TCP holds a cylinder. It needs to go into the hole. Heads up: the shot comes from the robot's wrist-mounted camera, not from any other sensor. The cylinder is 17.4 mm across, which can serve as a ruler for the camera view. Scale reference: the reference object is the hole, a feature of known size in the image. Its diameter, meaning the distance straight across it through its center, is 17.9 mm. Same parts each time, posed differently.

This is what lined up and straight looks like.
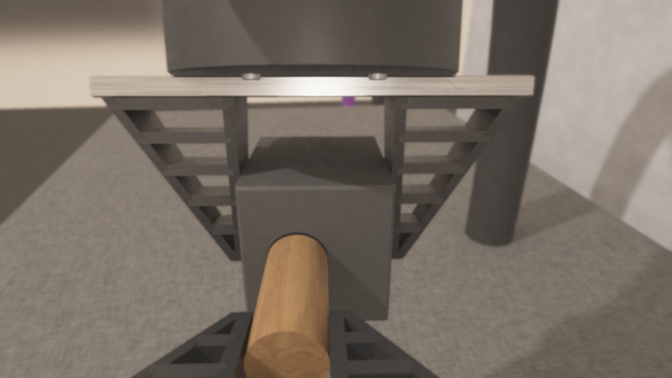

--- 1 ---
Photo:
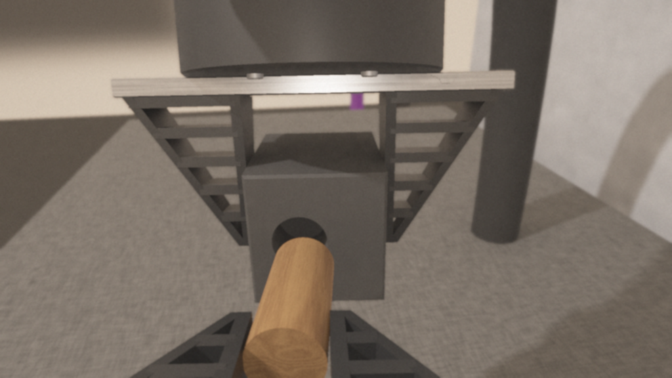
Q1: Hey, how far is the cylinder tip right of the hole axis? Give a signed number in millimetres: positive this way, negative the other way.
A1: 2

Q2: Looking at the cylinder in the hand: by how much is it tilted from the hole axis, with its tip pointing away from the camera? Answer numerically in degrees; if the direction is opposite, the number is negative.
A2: 1.2

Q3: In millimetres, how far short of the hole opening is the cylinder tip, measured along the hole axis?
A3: 13 mm

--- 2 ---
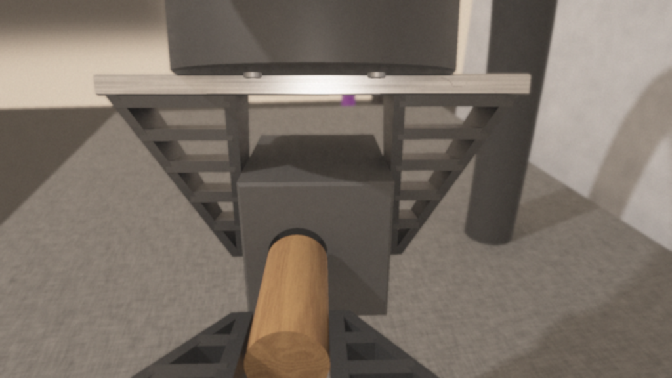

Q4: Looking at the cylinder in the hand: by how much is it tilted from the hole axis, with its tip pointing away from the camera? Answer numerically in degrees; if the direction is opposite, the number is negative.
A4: 0.0

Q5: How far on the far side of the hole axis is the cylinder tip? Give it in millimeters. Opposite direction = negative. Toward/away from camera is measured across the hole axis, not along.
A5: 0

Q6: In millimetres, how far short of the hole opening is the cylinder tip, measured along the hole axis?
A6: 4 mm

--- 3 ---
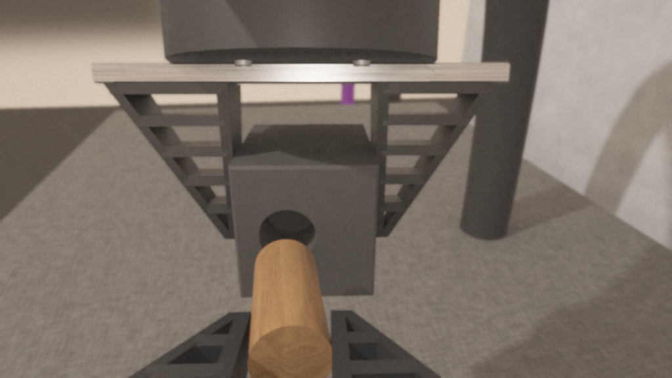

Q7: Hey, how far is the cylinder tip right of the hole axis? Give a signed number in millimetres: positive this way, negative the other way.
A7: 1

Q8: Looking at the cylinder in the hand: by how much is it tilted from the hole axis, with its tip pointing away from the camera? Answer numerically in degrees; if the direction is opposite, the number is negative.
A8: 4.4

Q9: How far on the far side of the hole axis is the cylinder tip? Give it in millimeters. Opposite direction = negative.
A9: 4

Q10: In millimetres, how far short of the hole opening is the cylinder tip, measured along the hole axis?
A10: 11 mm

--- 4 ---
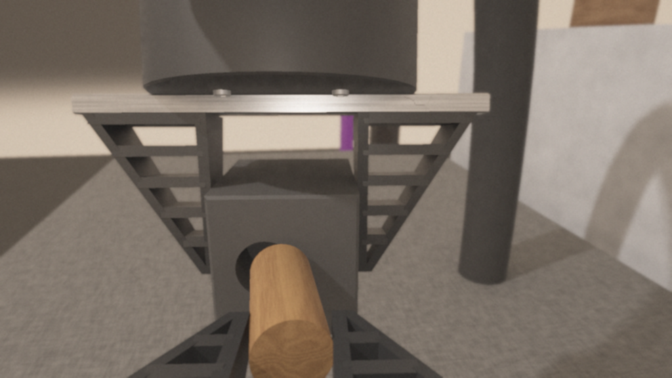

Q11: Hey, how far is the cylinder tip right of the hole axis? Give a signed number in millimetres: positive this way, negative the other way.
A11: 5

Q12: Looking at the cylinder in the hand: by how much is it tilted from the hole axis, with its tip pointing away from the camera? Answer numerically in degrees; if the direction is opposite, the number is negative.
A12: 2.8

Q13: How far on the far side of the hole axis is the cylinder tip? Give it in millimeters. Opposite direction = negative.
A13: -2

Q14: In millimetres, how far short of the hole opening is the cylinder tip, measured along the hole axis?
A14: 3 mm

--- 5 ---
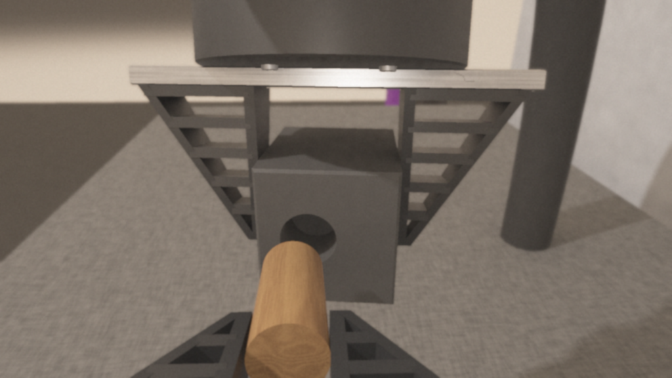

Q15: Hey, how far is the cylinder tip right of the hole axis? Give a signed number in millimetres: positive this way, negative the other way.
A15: -2

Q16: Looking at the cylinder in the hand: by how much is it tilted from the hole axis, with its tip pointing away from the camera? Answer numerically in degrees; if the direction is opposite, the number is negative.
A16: 7.2

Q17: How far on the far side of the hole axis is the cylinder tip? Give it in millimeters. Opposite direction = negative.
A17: 4

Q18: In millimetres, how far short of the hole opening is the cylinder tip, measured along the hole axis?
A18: 11 mm

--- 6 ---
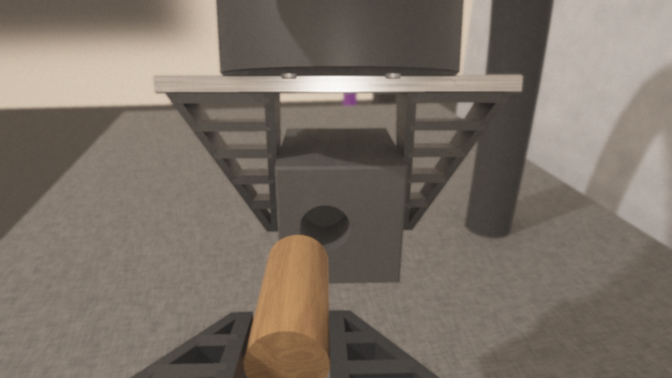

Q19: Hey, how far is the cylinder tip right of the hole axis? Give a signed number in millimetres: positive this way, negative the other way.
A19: -8

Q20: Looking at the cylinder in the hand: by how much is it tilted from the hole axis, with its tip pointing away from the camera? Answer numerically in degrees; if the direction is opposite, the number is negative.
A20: 0.0

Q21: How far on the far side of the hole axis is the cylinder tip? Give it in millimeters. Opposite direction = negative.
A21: -2

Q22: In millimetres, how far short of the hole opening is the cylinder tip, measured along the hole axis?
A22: 26 mm

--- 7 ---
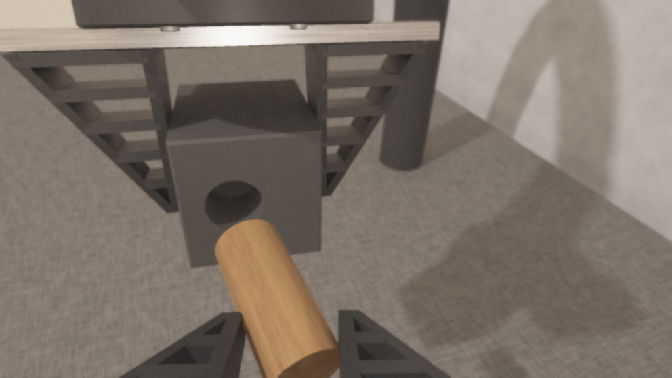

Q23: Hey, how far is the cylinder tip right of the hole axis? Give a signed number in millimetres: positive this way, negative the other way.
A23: 3

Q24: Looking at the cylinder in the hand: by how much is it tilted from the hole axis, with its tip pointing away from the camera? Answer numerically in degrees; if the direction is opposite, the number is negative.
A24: -10.7

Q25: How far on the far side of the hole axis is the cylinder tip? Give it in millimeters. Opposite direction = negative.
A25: 0

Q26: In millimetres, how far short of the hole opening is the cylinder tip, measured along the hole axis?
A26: 20 mm
